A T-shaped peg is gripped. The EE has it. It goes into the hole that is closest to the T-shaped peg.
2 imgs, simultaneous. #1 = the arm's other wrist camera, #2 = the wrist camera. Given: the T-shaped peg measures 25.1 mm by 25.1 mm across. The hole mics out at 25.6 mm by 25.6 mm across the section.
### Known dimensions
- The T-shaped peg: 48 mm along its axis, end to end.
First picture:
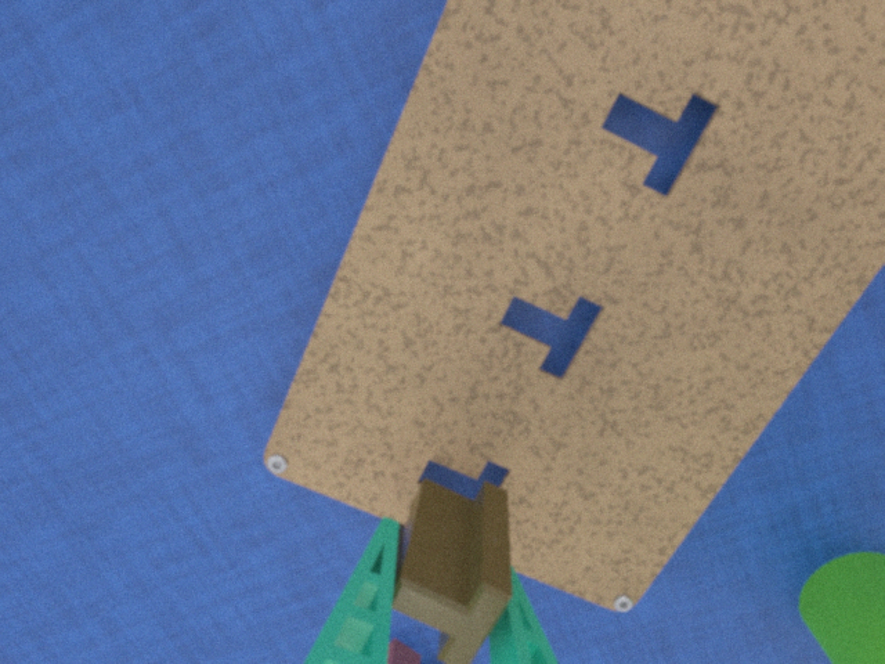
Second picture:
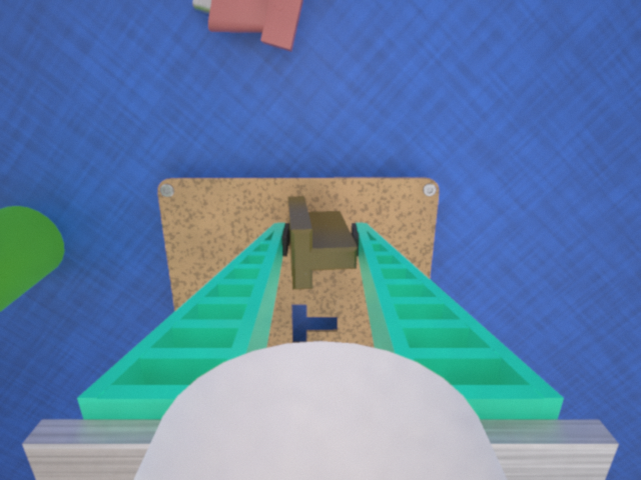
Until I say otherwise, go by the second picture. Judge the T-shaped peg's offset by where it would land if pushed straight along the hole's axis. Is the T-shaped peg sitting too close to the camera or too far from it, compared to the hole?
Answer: Too close
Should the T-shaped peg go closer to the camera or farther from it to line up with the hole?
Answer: Farther
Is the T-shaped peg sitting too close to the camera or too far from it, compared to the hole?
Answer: Too close
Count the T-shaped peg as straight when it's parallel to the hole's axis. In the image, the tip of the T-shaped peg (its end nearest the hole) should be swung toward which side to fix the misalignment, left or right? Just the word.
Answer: right
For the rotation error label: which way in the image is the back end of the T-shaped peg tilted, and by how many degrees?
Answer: Right, 4.8°
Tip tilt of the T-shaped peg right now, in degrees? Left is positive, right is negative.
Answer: +4.8°
